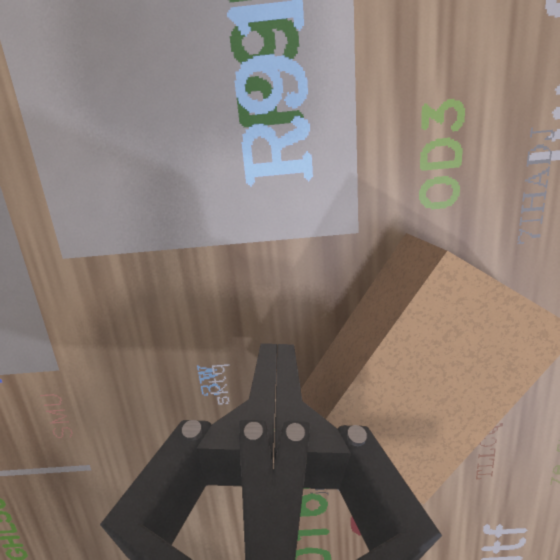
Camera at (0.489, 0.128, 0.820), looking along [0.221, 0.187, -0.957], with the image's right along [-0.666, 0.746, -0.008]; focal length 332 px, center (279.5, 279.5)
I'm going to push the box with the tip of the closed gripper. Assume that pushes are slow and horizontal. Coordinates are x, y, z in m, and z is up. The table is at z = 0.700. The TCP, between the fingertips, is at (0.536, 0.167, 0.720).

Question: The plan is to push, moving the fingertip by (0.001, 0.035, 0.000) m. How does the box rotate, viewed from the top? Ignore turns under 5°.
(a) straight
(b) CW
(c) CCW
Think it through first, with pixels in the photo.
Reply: The push goes from (276, 364) to (348, 423).
In the photo, it goes mostly right.
The center of mass is at (415, 366). Projected to the push's height, it's at (419, 372).
The push's line passes below the center of mass.
Pushing right, below the center of mass, turns it counterclockwise.
Answer: c
